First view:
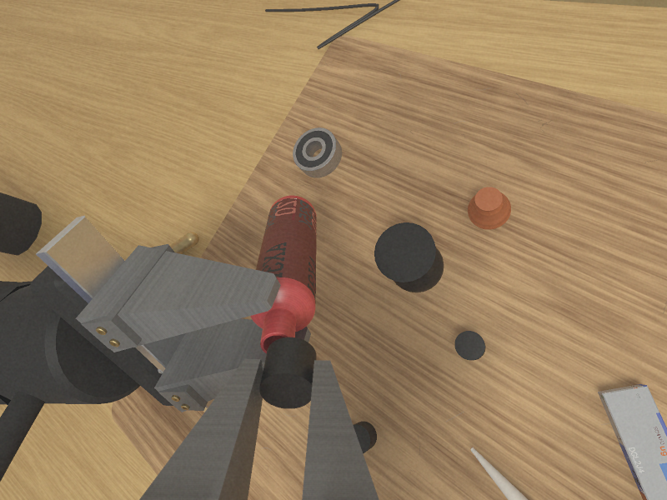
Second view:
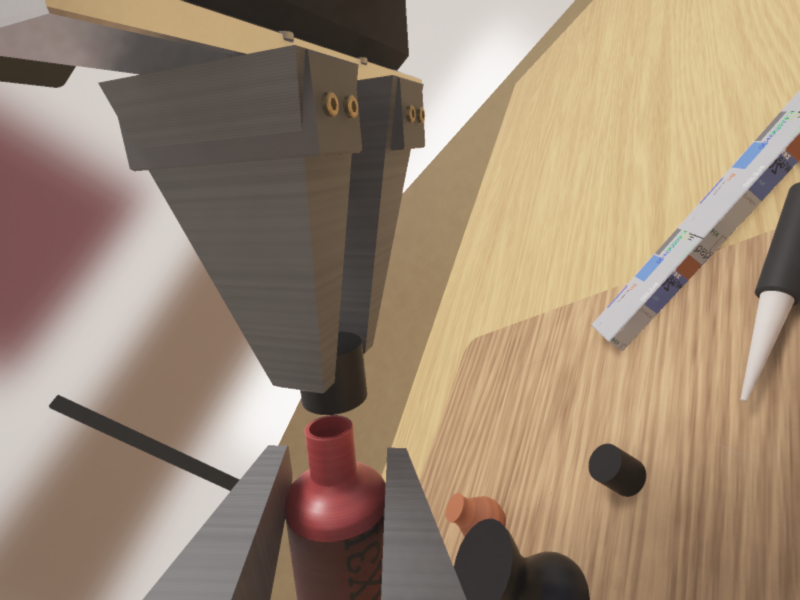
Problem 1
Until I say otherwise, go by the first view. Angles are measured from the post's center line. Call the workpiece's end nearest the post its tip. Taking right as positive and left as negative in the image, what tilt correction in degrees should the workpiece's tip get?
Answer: -2°
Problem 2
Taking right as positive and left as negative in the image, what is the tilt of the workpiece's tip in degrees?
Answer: 2°
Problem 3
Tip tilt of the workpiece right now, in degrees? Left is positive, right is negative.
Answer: -2°
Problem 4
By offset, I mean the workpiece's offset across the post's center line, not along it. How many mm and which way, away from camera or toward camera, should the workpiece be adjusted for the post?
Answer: 1.6 mm away from the camera.
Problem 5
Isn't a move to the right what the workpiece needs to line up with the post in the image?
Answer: No
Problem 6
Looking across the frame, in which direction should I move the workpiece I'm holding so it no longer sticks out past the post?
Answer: To the left.
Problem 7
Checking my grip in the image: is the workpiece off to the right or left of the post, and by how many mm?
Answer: Right, 5.9 mm
